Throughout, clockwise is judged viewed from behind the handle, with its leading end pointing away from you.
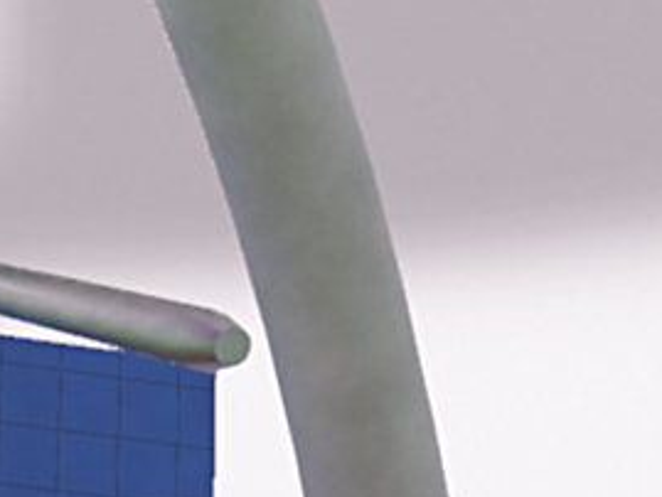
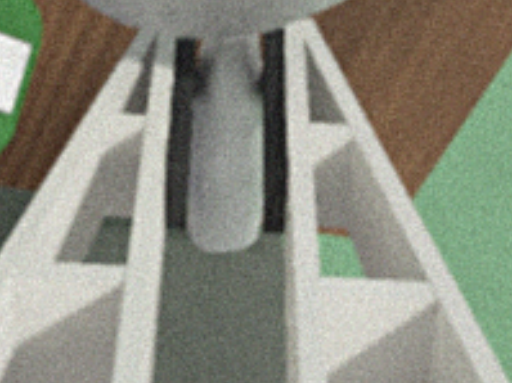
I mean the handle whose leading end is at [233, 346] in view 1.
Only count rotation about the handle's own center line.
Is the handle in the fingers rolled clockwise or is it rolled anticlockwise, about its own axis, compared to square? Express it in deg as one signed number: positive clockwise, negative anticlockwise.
-9
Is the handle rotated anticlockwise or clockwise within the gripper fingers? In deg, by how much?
anticlockwise, 9°
